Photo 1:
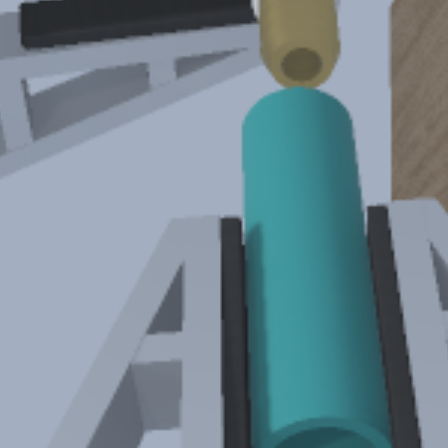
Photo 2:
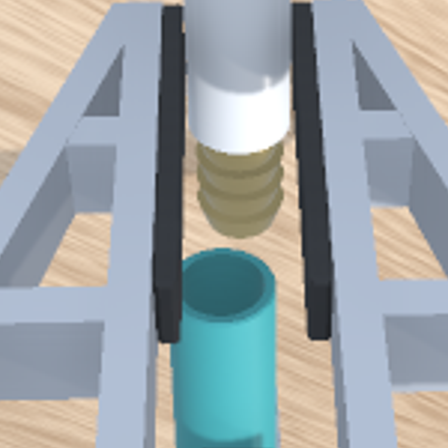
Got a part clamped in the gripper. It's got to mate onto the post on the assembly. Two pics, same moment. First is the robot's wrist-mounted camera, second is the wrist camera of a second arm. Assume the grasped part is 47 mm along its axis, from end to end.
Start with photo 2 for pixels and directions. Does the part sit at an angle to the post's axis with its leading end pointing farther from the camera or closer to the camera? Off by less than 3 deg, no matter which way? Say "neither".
neither
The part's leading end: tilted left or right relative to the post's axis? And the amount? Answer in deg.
0.0 deg
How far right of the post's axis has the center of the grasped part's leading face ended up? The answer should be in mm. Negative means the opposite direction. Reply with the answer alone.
-2
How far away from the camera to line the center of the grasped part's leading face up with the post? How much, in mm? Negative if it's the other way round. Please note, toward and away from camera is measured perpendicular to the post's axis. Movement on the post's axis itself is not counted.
+1
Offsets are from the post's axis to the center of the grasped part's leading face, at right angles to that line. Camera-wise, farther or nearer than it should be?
Nearer
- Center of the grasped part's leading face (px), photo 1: (297, 131)
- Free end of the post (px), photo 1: (301, 64)
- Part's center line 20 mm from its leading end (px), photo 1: (307, 254)
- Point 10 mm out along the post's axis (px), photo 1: (306, 118)
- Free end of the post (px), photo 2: (240, 215)
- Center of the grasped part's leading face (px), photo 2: (221, 284)
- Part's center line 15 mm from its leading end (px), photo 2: (224, 377)
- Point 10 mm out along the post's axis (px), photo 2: (241, 282)
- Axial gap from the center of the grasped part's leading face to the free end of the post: 9 mm
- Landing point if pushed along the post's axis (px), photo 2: (219, 222)
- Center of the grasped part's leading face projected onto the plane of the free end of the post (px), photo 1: (293, 81)
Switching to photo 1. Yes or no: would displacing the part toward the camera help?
Yes
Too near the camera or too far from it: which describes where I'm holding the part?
Too far from it.
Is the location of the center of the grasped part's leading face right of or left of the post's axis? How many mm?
1 mm left
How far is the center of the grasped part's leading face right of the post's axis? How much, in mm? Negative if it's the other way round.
-1
